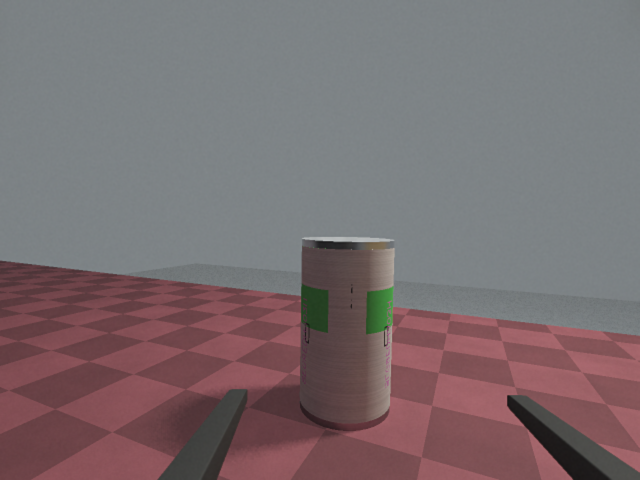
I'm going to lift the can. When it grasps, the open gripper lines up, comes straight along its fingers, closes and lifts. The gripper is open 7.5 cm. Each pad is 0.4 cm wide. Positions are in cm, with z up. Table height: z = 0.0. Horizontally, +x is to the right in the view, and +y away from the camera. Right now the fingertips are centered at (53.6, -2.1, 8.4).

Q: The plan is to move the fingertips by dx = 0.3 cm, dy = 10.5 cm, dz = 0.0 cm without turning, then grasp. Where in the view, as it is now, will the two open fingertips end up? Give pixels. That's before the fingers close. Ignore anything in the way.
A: (290, 304) and (414, 306)

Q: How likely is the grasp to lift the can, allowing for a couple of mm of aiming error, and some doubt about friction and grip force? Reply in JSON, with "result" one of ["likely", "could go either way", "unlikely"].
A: {"result": "unlikely"}

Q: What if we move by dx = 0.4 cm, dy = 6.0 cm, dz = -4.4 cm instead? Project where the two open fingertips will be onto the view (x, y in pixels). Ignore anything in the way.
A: (283, 418) and (440, 422)

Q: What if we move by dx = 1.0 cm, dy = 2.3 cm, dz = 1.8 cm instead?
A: (288, 311) and (501, 315)

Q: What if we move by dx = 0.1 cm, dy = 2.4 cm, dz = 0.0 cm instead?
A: (264, 360) and (472, 364)

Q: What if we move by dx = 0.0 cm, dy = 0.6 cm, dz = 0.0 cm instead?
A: (251, 383) and (495, 389)

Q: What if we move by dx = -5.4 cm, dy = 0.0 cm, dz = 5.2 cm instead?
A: (57, 210) and (324, 215)

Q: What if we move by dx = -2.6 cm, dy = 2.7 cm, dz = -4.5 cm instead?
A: (194, 472) and (393, 477)

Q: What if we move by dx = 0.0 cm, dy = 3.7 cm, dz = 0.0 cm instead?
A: (267, 347) and (455, 351)

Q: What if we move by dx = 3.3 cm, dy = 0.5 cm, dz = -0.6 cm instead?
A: (357, 408) and (604, 414)
